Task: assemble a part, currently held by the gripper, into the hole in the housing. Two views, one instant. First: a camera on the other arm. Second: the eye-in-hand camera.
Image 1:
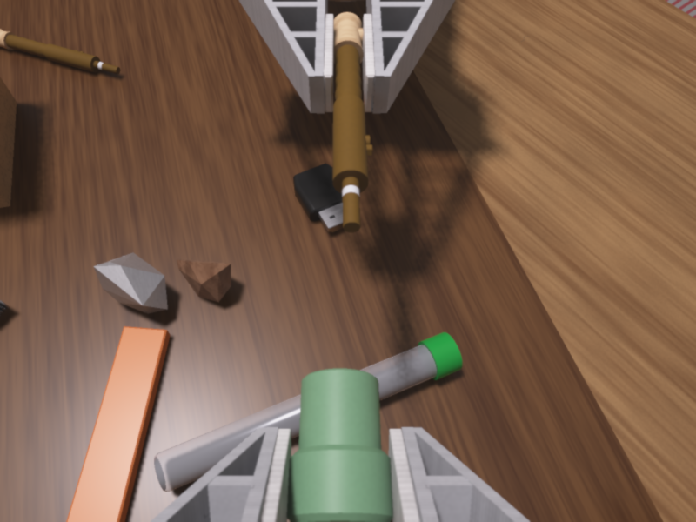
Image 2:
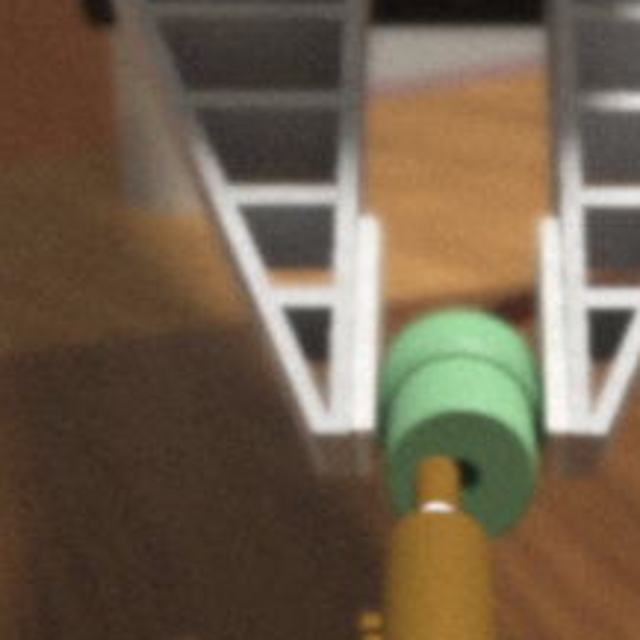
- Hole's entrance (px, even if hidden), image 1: [340, 380]
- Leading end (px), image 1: [351, 227]
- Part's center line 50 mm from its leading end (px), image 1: [348, 74]
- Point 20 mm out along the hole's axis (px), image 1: [340, 287]
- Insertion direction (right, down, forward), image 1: [0.00, 0.85, -0.53]
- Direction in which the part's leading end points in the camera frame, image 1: [0.01, 0.82, -0.58]
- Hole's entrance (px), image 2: [460, 477]
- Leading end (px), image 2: [436, 475]
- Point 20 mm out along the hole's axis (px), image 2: [463, 576]
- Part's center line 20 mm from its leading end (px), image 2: [437, 617]
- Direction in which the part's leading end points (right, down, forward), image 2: [-0.02, -0.32, 0.95]
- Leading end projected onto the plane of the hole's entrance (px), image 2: [437, 356]
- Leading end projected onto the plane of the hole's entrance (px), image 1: [353, 357]
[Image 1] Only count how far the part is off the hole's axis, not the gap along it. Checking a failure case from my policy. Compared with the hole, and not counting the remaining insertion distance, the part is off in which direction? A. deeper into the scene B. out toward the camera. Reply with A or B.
B
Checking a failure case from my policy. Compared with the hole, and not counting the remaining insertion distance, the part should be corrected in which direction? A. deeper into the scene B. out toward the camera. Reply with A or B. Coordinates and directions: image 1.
A
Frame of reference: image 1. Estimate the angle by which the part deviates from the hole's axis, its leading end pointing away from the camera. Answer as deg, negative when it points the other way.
-4
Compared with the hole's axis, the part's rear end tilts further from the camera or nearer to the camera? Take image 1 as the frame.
Further
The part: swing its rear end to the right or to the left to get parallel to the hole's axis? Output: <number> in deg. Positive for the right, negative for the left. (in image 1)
0
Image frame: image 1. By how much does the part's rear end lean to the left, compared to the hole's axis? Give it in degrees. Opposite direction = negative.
0
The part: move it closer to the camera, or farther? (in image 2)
Farther
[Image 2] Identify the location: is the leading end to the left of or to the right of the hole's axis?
Left
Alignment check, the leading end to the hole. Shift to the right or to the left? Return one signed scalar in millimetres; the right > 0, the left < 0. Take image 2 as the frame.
2
